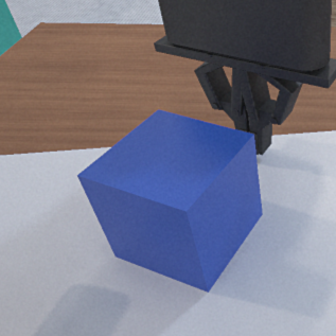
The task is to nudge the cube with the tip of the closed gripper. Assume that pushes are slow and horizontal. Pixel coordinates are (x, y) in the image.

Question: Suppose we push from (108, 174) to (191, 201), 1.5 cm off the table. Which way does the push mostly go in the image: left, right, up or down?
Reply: right

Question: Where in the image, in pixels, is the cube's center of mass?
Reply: (182, 197)

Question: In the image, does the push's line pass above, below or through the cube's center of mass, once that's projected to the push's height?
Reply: Above it

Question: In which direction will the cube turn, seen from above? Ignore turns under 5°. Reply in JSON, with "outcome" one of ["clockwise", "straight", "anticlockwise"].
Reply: {"outcome": "clockwise"}
